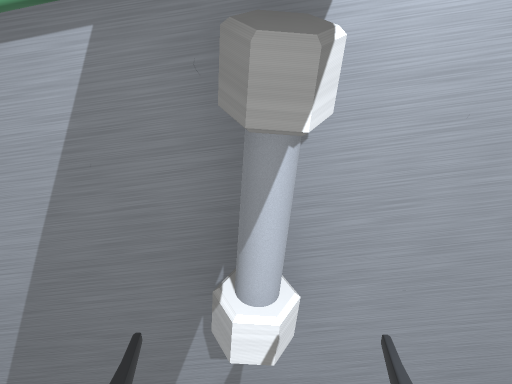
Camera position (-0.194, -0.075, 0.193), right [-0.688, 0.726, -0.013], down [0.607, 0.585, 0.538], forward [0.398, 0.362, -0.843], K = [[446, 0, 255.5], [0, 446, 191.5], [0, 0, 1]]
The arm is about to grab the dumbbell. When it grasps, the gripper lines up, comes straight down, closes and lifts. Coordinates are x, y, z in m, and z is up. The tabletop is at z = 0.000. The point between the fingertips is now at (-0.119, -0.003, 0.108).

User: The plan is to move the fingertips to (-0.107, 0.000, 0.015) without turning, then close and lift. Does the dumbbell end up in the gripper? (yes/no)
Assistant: yes

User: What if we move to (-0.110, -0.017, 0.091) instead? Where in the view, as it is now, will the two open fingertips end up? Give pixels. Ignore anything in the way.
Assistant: (103, 287) and (321, 288)

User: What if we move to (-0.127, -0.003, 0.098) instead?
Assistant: (164, 298) and (396, 300)

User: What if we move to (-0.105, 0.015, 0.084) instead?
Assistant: (174, 326) and (366, 327)

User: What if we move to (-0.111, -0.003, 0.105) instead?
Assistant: (128, 342) and (359, 344)

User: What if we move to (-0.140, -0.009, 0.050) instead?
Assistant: (197, 176) and (381, 177)

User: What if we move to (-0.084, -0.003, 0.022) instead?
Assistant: (140, 227) and (284, 227)
